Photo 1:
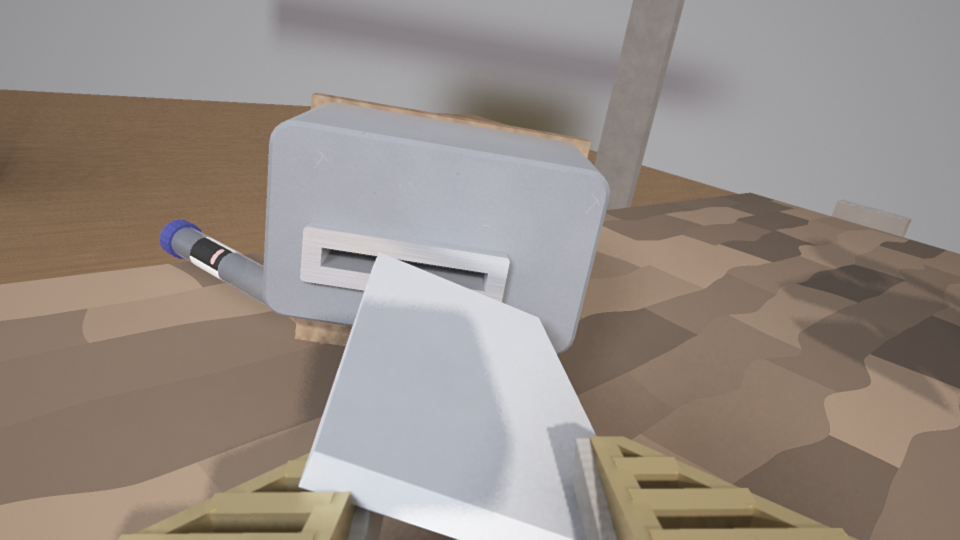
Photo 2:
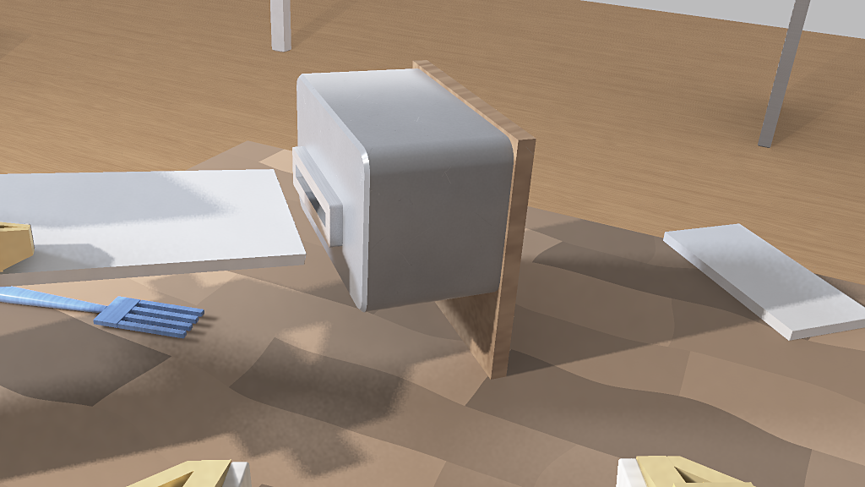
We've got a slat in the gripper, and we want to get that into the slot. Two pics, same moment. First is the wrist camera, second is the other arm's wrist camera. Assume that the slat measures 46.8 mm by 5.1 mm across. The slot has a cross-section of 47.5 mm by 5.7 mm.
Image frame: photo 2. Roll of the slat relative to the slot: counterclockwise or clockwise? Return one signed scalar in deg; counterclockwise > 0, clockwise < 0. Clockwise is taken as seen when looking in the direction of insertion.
-15.2

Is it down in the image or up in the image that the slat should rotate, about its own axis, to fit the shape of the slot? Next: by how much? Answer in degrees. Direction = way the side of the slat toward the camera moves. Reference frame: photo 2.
up, 15.2 degrees

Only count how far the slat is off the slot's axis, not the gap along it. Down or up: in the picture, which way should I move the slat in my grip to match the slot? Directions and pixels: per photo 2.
up

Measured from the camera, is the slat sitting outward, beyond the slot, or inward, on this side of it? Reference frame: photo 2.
Inward

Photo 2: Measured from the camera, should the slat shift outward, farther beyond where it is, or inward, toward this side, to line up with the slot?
Outward

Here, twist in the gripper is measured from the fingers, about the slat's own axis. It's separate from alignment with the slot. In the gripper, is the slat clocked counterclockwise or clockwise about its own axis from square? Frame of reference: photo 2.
clockwise

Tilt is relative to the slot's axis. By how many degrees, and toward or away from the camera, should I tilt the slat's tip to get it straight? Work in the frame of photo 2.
5.4 degrees, toward the camera.

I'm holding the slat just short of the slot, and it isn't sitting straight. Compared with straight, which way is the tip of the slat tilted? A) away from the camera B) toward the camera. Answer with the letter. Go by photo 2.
A

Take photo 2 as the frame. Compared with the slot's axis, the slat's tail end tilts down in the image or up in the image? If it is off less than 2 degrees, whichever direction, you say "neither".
up

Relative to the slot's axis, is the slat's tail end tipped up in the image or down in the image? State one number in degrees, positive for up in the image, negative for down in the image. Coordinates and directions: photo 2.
3.6
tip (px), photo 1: [457, 293]
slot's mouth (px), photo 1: [404, 269]
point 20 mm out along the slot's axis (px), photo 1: [395, 297]
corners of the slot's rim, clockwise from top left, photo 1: [321, 247], [488, 273], [484, 291], [320, 266]
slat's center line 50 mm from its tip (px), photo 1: [468, 374]
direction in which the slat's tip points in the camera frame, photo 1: [-0.08, -0.27, 0.96]
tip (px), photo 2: [288, 214]
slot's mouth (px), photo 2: [309, 194]
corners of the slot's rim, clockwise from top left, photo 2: [295, 163], [325, 213], [325, 228], [295, 177]
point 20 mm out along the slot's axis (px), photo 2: [256, 199]
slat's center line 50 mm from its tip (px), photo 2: [138, 221]
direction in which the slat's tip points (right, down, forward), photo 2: [0.90, -0.06, 0.44]
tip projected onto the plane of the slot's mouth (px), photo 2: [319, 211]
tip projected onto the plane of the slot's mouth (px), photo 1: [458, 278]
